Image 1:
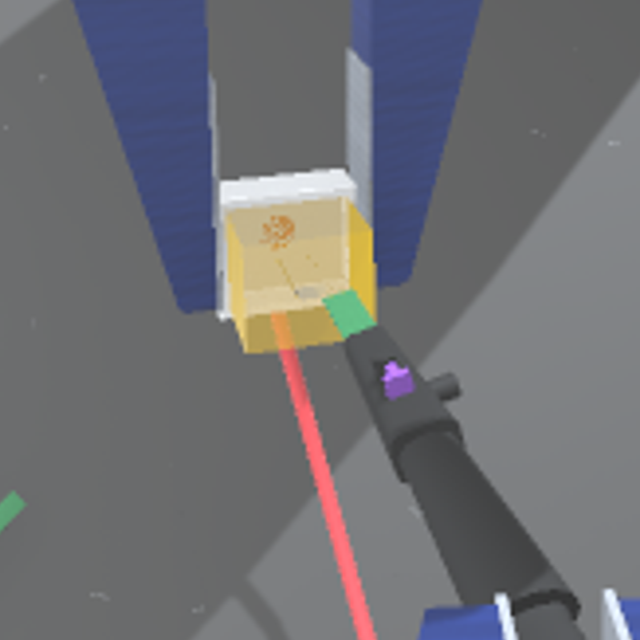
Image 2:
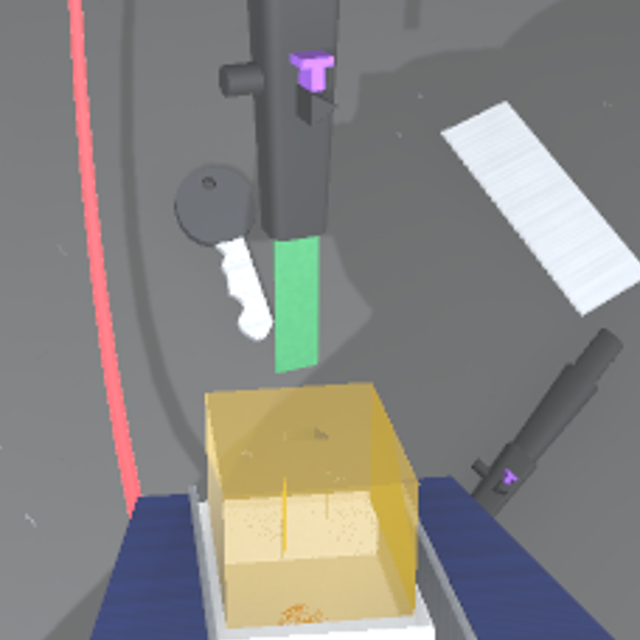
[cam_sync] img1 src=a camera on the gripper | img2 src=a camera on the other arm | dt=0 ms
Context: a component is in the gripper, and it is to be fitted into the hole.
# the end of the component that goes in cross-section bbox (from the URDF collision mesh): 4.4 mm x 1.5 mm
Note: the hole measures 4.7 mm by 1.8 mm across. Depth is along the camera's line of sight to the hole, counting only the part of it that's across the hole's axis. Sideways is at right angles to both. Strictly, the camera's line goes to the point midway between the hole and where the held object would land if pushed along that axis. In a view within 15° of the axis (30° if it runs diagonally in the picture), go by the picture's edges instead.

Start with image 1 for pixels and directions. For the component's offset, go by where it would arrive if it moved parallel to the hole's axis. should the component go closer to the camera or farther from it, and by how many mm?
farther from the camera, 2.3 mm

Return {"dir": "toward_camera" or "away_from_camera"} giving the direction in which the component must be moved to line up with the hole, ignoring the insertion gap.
{"dir": "away_from_camera"}

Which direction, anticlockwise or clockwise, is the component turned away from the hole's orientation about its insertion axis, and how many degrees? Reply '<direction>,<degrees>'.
anticlockwise,12.8

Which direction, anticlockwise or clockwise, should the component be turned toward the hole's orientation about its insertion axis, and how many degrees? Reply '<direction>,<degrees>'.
clockwise,12.8

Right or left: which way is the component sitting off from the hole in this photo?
right

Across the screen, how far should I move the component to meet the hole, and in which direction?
2.9 mm to the left
